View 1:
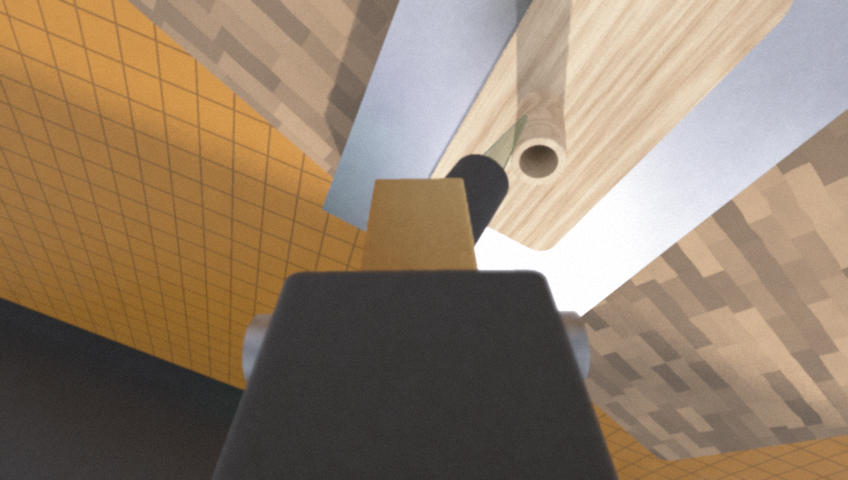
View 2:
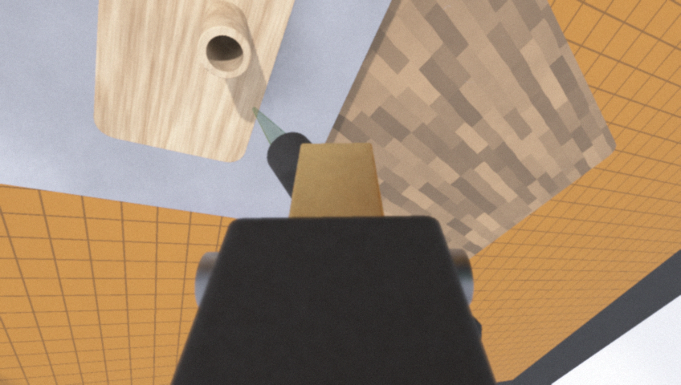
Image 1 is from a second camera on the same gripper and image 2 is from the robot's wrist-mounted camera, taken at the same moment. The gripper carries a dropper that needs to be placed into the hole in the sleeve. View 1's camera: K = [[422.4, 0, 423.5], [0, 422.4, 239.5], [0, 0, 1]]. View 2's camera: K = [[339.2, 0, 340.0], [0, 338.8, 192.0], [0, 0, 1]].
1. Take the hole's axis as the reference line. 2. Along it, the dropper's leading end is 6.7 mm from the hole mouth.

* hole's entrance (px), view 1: (538, 162)
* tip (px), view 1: (525, 117)
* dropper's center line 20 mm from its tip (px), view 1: (499, 153)
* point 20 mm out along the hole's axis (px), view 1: (537, 199)
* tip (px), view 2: (254, 109)
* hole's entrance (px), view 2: (225, 54)
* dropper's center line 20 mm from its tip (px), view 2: (274, 134)
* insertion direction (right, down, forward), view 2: [-0.24, -0.63, 0.74]
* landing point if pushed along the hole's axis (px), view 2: (253, 100)
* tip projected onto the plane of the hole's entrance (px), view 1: (526, 107)
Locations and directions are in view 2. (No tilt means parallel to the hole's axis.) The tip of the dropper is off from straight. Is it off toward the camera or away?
away
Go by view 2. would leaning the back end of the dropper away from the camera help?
yes
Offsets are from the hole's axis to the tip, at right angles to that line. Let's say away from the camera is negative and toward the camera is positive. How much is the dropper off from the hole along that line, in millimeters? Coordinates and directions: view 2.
-15.4 mm
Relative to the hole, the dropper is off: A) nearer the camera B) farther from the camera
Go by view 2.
B
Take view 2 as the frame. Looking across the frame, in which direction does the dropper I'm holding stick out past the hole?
To the right.
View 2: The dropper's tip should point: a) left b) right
b
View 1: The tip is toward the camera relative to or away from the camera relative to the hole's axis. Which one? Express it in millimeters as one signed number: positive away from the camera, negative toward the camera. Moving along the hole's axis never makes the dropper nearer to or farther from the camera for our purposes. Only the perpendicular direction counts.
-17.0
